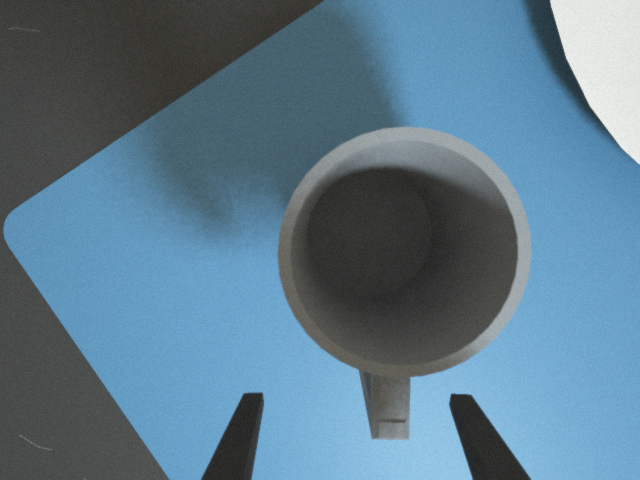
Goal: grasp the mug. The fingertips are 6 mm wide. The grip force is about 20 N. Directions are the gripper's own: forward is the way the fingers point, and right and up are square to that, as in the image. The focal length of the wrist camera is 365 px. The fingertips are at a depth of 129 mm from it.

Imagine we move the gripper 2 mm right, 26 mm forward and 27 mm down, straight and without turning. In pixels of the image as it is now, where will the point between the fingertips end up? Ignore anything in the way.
[354, 395]

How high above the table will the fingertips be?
27 mm

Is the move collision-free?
Yes.
